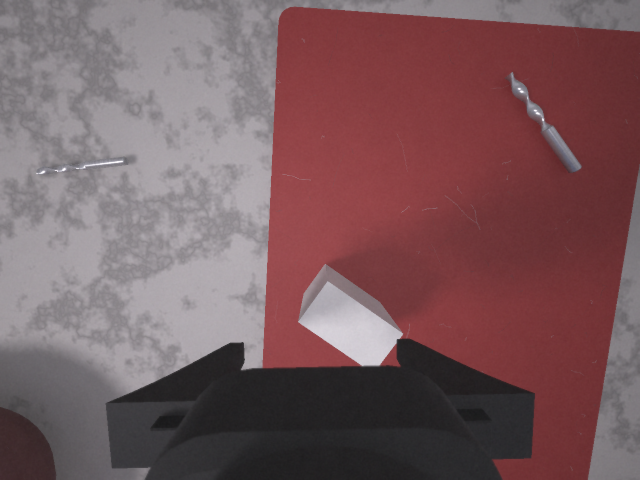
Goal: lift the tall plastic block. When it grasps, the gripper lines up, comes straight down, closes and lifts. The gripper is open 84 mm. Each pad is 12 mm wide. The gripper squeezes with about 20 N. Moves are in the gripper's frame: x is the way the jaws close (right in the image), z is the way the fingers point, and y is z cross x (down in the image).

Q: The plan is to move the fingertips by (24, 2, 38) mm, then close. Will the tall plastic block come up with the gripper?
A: Yes.

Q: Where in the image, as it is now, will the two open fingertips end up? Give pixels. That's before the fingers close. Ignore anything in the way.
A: (294, 325) and (413, 323)

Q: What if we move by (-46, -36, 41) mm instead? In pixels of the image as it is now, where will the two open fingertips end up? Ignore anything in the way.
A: (194, 273) and (313, 271)

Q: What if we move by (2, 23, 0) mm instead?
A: (250, 390) and (400, 387)

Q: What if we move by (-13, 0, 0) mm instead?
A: (221, 352) and (373, 348)
